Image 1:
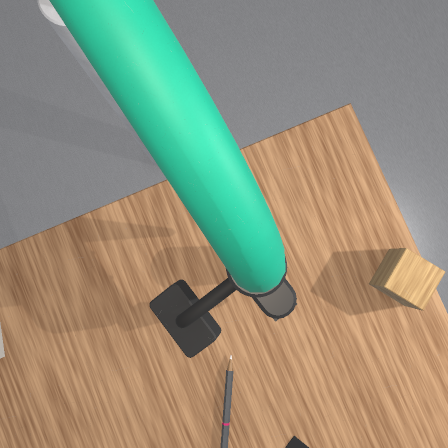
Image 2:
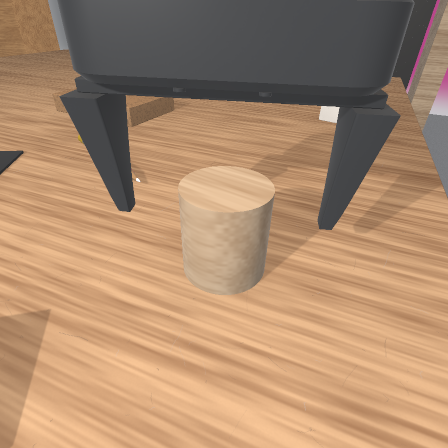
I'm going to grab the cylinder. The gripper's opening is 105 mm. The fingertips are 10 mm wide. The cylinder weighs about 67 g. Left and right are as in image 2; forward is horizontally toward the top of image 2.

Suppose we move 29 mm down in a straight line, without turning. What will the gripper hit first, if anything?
Nothing
